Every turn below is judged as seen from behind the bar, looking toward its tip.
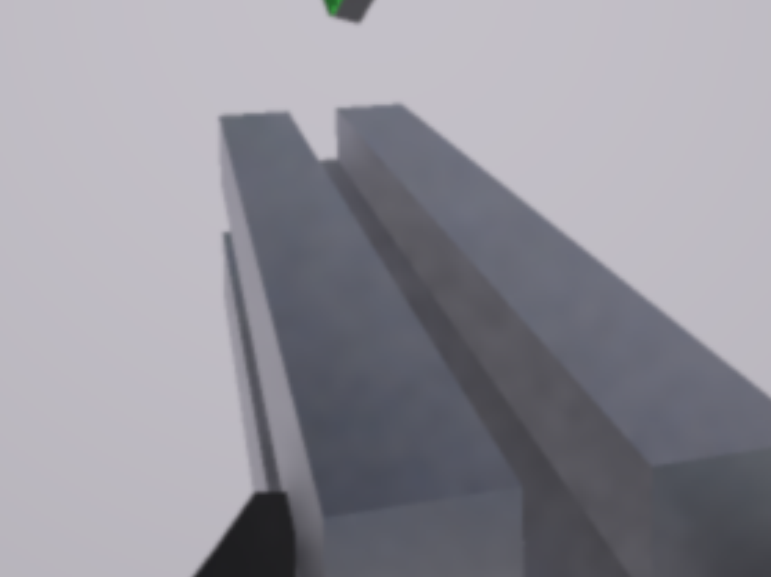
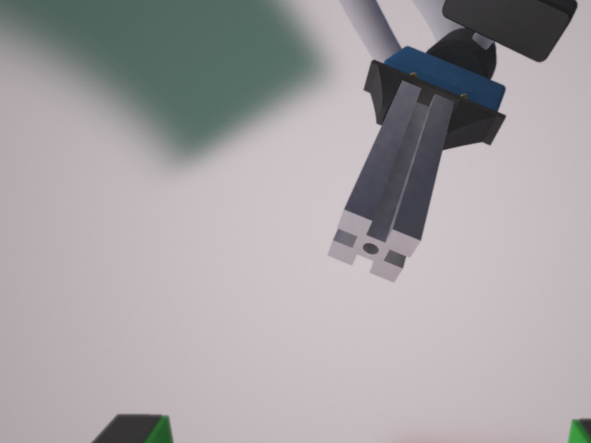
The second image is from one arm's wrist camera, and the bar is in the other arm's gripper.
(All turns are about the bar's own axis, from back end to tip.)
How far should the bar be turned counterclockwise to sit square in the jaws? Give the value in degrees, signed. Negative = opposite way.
-4
